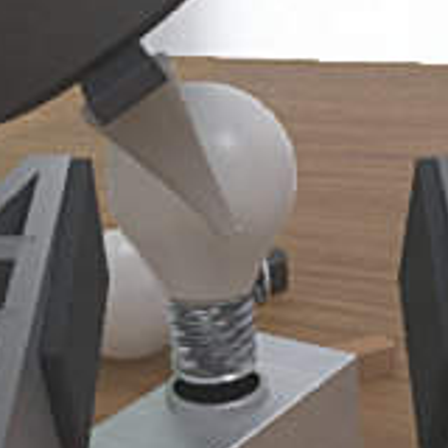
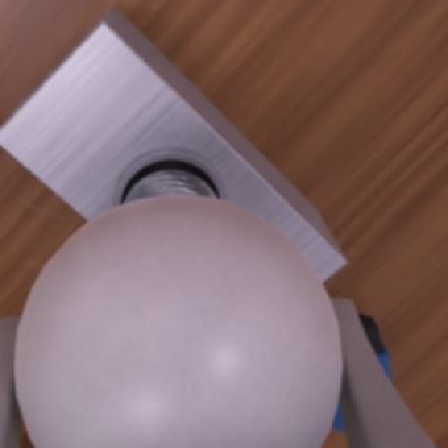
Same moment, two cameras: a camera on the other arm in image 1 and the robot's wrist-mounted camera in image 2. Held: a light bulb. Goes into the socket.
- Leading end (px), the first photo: (214, 366)
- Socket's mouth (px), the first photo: (216, 383)
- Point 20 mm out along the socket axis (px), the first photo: (211, 320)
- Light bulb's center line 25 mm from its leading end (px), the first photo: (209, 287)
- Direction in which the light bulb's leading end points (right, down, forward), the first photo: [0.06, 0.97, 0.25]
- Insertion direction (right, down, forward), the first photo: [0.06, 0.97, 0.25]
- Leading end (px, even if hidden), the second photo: (171, 215)
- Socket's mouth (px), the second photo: (170, 207)
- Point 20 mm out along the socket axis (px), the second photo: (172, 241)
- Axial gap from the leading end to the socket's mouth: 5.3 mm
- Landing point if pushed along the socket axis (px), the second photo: (170, 207)
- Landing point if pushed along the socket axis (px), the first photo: (216, 383)
